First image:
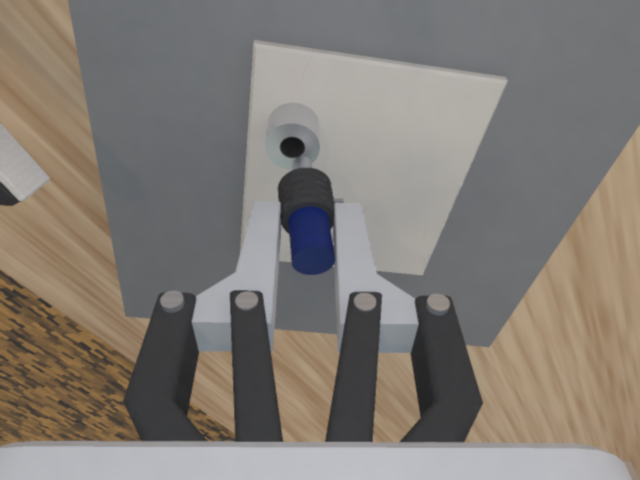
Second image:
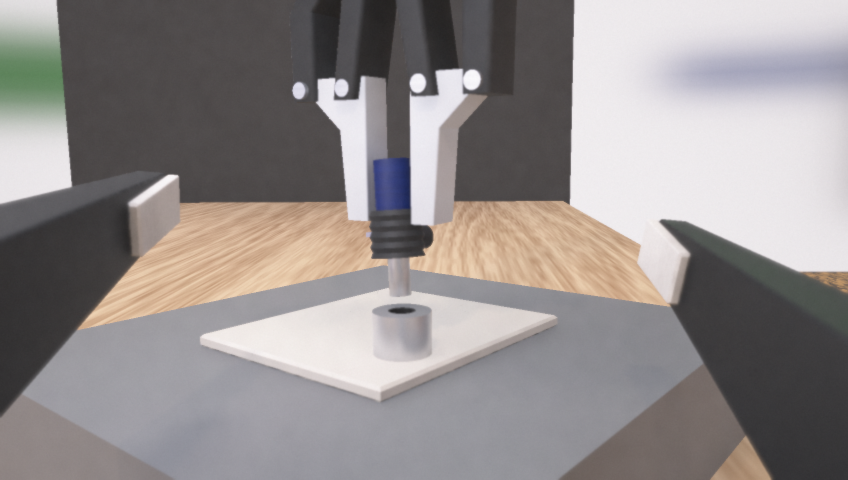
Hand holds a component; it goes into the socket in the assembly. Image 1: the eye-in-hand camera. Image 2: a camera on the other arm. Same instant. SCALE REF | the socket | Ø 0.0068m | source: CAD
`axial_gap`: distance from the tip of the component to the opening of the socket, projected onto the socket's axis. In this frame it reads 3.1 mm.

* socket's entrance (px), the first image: (292, 147)
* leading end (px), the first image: (301, 164)
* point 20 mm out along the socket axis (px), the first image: (290, 190)
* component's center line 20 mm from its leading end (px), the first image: (307, 212)
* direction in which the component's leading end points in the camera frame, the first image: [-0.10, -0.73, 0.67]
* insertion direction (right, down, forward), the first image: [-0.01, -0.69, 0.72]
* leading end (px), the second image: (400, 295)
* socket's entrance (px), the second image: (401, 310)
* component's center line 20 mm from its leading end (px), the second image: (396, 222)
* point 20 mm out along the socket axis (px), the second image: (400, 236)
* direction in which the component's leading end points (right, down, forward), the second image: [0.06, 1.00, 0.04]
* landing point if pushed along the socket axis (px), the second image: (400, 306)
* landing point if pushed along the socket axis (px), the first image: (301, 157)

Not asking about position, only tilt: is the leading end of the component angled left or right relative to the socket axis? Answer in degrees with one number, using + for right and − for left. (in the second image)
3

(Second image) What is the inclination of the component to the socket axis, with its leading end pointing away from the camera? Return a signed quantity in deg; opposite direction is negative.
-6

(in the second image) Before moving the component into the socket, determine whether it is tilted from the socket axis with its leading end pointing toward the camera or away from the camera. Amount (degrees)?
toward, 6°

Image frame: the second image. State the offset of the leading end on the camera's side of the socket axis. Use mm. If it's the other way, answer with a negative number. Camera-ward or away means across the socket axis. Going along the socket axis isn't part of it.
-4.4

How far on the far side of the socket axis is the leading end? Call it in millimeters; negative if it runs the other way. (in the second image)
4.4
